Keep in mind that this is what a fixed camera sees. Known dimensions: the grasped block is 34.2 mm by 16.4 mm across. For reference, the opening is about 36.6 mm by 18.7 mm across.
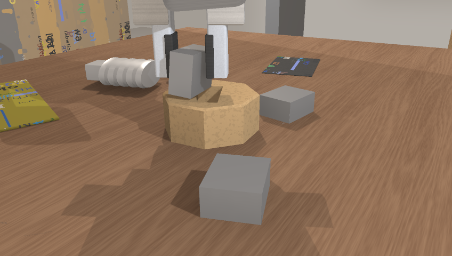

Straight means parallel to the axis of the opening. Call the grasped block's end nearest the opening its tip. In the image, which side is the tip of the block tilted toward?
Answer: Left

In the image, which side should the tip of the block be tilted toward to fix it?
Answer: Right

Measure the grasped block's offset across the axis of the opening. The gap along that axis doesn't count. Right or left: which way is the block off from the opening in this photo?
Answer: It's off to the left.
